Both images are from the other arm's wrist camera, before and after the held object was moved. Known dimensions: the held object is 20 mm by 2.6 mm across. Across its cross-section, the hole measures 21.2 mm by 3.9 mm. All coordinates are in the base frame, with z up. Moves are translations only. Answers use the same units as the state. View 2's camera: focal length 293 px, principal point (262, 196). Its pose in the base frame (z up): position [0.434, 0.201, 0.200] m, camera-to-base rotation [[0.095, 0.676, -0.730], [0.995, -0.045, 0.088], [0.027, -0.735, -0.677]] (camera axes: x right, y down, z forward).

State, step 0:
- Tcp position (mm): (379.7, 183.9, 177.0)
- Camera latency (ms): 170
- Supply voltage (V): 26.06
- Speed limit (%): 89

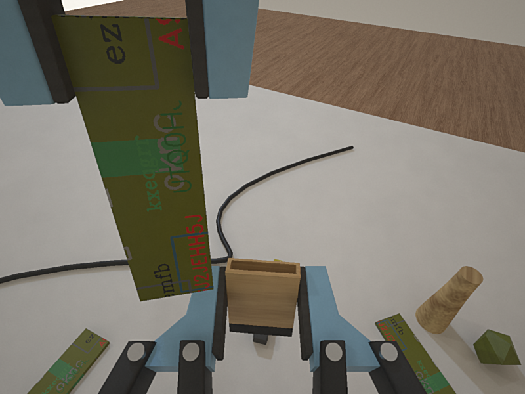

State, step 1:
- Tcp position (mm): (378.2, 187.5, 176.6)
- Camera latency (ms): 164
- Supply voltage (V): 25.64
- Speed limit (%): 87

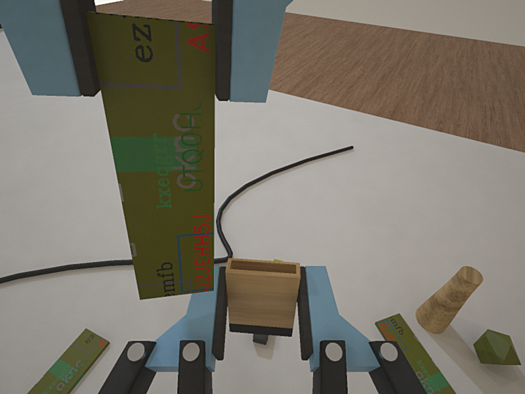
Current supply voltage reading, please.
25.64 V
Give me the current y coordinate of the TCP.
187.5 mm
